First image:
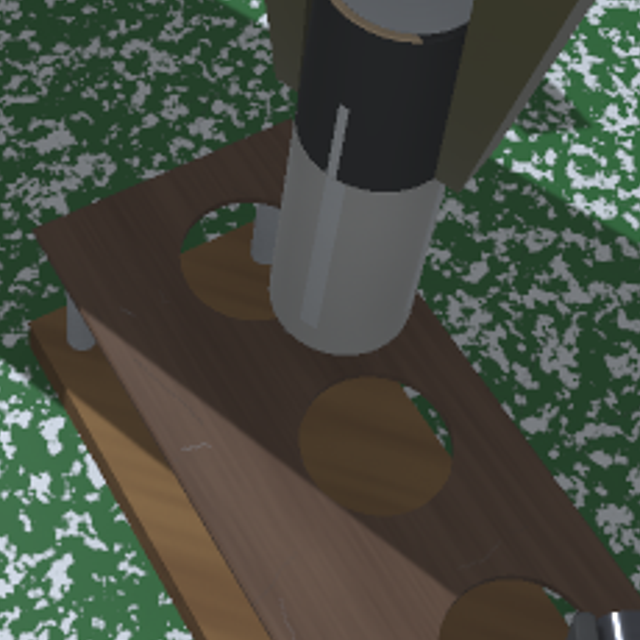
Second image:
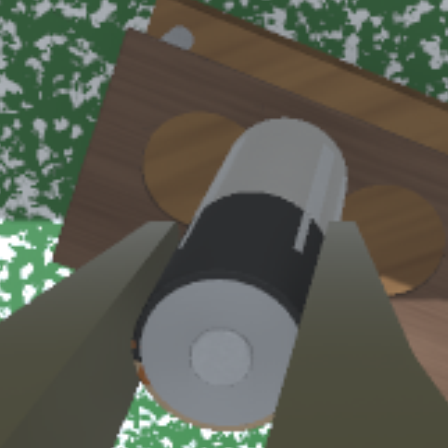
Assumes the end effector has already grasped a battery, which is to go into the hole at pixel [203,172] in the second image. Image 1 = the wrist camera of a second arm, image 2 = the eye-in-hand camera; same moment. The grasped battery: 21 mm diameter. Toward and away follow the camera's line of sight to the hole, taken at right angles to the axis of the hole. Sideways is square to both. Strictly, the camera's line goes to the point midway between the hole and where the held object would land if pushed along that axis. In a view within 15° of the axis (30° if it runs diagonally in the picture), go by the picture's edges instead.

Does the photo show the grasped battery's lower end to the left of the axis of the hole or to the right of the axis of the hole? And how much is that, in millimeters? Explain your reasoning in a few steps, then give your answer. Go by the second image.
Tip at (286, 176), hole at (203, 172)
Gap along the axis ≈ 4.6 mm
Pushed straight in, it lands at (289, 168)
Its miss has a component of 75.8 px right
Scale that way ≈ 5.75 px/mm
Offset = 75.8 / 5.75 = 13.2 mm
Answer: 13.2 mm right
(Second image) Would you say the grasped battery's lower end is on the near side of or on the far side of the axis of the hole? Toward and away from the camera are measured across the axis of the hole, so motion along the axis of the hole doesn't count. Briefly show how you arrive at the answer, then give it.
The second image: tip at (286, 176), hole at (203, 172)
The first image: tip at (340, 292), hole at (252, 257)
Let g be the gap along the axis, d the offset away from the second image's camera, and s the offset to the right in the second image
s ≈ 13.2 mm
In the second image it looks -6.6 mm out along the axis: 0.34 g + 0.94 d - 0.09 s = -6.6
In the first image it looks -3.4 mm out along the axis: 0.54 g - 0.45 d - 0.71 s = -3.4
Solving: g = 4.8 mm, d = -7.5 mm
Answer: Near side
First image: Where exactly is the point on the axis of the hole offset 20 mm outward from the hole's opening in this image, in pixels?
(262, 180)
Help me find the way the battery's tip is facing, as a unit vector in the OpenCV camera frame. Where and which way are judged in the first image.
[-0.08, 0.64, 0.77]
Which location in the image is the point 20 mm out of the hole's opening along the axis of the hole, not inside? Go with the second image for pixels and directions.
(181, 208)
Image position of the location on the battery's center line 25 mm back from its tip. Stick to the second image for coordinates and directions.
(269, 224)
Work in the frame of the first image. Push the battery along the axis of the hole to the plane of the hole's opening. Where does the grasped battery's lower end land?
(336, 309)
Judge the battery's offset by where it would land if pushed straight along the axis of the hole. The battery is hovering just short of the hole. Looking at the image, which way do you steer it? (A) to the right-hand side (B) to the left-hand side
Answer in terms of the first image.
B
